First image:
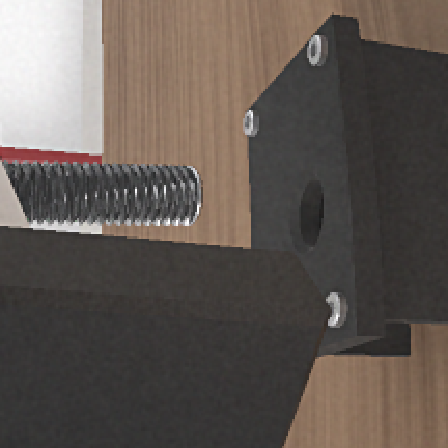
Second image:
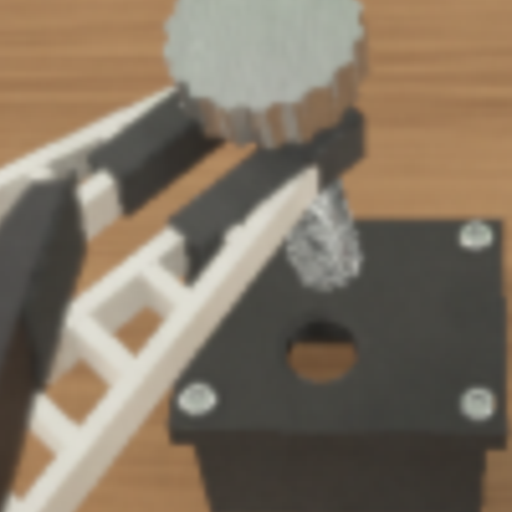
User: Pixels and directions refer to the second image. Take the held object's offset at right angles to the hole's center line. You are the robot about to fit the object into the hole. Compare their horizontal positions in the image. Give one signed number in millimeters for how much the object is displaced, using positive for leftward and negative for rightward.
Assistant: -2 mm

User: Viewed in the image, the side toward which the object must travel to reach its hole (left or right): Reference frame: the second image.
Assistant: Left

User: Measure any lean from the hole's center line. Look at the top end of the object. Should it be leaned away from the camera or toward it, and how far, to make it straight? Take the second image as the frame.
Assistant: Away from the camera, 5 degrees

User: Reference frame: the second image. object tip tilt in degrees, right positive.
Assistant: 6

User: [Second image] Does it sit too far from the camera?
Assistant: Yes.
